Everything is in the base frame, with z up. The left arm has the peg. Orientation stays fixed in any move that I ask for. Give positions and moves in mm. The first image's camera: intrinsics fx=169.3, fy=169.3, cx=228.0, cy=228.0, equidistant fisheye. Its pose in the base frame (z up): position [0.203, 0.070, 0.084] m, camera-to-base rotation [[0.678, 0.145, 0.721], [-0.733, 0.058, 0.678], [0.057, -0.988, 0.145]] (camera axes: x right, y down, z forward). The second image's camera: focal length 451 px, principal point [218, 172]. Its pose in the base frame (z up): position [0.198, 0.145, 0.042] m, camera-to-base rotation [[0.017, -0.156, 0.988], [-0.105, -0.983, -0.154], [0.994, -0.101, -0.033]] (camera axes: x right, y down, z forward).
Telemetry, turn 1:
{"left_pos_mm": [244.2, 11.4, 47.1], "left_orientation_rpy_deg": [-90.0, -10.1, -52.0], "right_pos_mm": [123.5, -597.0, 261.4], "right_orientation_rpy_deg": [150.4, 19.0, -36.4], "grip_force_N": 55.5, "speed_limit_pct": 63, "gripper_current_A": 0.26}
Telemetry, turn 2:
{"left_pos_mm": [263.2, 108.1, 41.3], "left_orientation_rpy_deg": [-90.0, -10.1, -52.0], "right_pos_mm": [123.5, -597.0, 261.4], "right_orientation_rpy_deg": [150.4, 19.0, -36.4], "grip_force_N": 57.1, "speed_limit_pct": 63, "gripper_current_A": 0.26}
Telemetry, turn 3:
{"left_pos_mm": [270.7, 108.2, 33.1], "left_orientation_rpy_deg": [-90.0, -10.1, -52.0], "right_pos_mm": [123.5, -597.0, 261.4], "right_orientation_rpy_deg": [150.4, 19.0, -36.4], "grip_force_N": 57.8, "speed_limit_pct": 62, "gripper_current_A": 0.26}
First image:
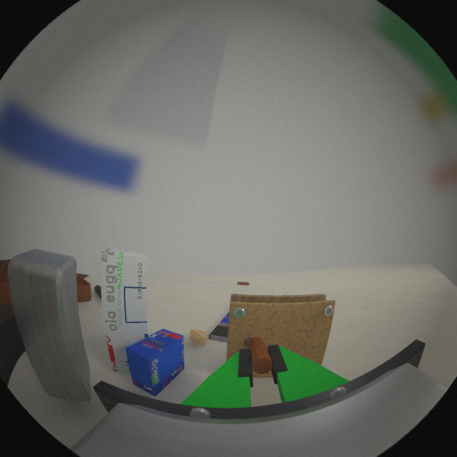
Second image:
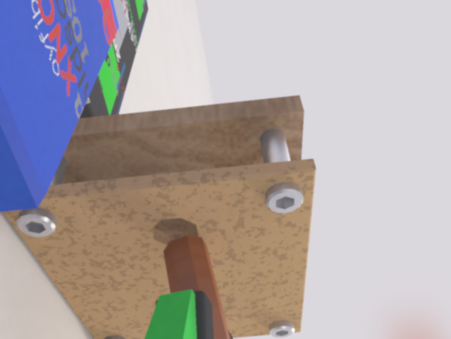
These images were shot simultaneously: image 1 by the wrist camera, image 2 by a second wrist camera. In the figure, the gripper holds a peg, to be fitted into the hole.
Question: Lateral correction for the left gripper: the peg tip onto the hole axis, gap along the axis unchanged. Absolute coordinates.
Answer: [268.8, 110.6, 31.6]

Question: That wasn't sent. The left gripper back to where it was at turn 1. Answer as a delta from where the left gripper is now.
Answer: [-26.5, -96.8, 14.0]

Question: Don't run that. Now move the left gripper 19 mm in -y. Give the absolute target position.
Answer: [270.7, 89.2, 33.1]
